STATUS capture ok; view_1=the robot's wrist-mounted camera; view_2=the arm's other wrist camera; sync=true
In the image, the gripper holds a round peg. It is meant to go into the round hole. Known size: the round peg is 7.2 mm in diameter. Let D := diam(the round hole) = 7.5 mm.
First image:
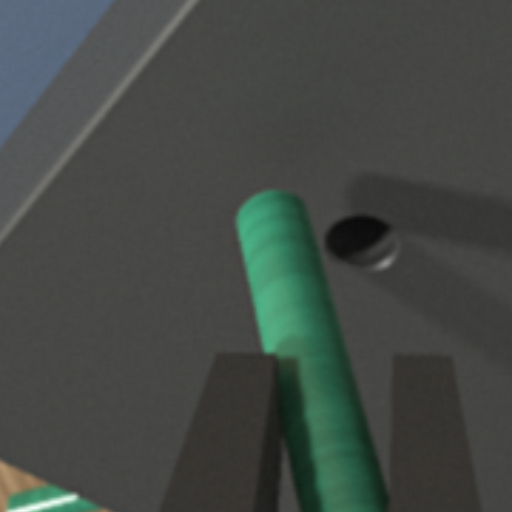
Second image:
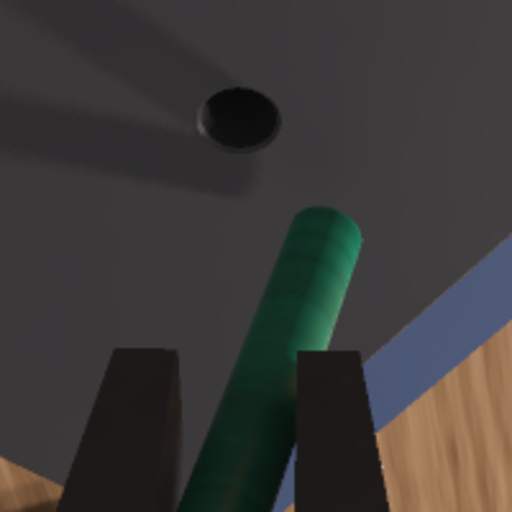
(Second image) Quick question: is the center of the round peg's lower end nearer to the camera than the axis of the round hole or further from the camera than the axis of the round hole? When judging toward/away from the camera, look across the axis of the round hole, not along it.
Further

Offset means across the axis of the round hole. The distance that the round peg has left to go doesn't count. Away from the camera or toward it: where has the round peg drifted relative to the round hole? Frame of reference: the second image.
Away from it

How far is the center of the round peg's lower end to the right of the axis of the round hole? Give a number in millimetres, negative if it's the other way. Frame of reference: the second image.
9.0

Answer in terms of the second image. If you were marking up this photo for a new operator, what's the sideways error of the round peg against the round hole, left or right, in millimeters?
Right, 9.0 mm

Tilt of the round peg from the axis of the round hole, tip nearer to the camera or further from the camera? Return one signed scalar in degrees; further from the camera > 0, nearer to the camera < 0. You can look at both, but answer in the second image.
-1
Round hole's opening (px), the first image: (361, 243)
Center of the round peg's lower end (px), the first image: (273, 218)
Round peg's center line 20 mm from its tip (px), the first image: (308, 360)
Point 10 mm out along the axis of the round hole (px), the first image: (358, 309)
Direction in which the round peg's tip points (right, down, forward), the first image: [-0.24, -0.54, 0.80]
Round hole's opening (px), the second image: (238, 120)
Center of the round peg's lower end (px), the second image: (325, 234)
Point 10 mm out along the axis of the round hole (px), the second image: (233, 186)
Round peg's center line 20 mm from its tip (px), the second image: (270, 385)
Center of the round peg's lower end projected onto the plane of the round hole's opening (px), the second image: (325, 192)
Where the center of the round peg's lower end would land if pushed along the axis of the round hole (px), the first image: (278, 178)

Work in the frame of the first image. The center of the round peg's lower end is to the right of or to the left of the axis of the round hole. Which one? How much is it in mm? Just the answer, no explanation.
9.5 mm left

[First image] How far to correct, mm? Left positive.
-9.5 mm
